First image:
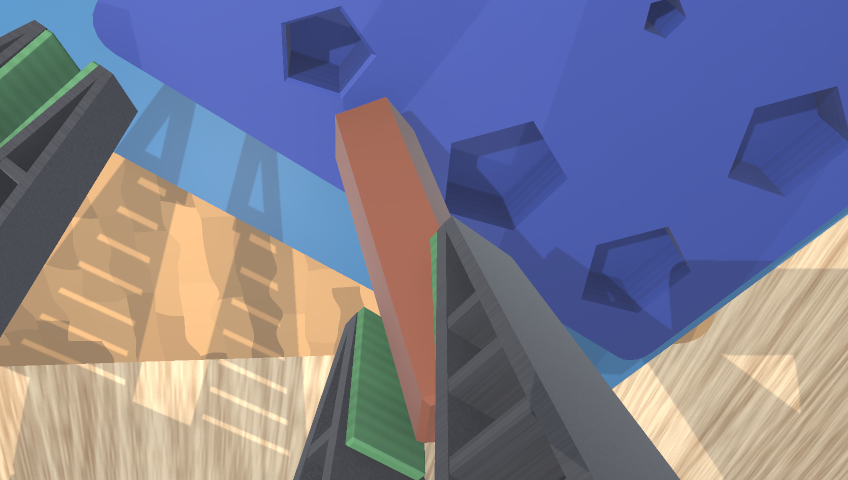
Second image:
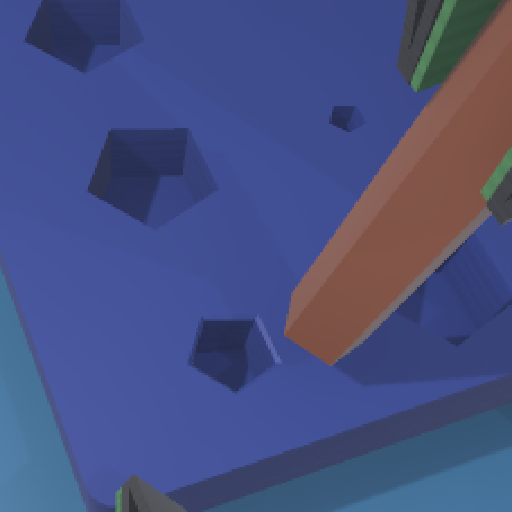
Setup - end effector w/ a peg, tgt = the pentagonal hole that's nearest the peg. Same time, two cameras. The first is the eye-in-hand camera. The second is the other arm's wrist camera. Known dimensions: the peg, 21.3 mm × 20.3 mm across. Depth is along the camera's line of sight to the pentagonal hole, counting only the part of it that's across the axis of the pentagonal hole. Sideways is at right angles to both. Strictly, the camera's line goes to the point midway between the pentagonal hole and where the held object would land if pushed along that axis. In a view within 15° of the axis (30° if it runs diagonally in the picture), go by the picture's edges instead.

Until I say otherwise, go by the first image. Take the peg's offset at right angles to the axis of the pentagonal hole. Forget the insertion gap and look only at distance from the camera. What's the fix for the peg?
Move it toward the camera.

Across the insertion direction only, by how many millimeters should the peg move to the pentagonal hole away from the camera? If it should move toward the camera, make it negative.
-17 mm

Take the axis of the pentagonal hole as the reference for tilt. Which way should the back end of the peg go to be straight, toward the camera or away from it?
Toward the camera, by 7°.

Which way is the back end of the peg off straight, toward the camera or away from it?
Away from the camera, by 7°.

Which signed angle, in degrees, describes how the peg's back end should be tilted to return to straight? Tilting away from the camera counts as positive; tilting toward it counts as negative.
-7°

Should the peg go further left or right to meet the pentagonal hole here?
left

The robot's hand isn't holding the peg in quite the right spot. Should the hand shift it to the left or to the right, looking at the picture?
It should shift it to the left.

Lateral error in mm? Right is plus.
10 mm

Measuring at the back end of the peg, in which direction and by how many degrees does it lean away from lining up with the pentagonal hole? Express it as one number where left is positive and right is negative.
-9°

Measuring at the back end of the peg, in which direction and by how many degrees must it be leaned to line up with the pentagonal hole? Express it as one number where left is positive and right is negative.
+9°
